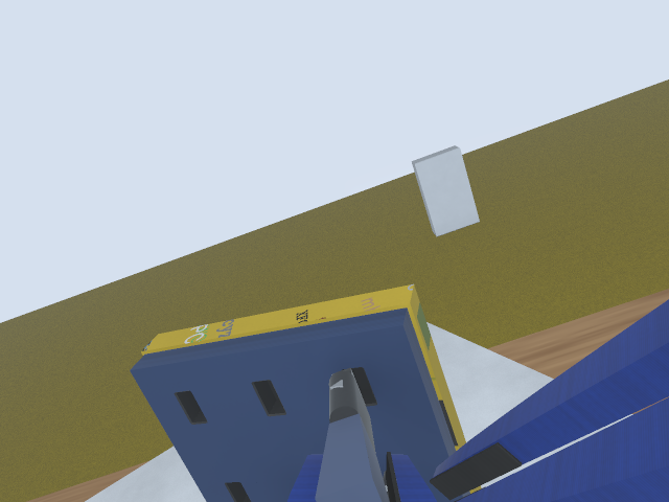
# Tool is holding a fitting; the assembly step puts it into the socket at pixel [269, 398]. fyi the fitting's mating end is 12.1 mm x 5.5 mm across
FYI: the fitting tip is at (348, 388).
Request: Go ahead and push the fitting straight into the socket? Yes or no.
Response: No. Swing the fitting's back end 9° left and 17° farther from the camera, pivoting on its tip. Move the fitting 20 mm left and 18 mm farther from the camera. Then push it straight in.
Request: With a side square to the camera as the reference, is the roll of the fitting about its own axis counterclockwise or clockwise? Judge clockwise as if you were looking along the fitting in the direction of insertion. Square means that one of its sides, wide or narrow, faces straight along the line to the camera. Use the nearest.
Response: Counterclockwise
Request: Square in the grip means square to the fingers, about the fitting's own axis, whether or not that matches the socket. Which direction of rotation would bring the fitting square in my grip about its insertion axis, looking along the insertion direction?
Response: Clockwise
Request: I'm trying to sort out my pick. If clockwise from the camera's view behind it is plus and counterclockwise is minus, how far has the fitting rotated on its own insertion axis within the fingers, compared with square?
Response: -21°
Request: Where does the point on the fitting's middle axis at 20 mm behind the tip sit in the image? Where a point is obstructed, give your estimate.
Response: (352, 429)
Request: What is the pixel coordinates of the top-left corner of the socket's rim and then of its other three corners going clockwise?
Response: (252, 383), (269, 380), (285, 413), (268, 415)
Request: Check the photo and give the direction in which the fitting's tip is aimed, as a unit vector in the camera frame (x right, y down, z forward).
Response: [0.00, -0.22, 0.98]
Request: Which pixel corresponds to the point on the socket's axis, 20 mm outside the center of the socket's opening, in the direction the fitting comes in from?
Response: (242, 449)
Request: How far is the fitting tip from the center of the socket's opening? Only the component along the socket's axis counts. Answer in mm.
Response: 2 mm
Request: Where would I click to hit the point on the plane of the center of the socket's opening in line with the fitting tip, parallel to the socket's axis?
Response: (350, 384)
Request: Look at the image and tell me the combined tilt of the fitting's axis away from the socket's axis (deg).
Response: 20
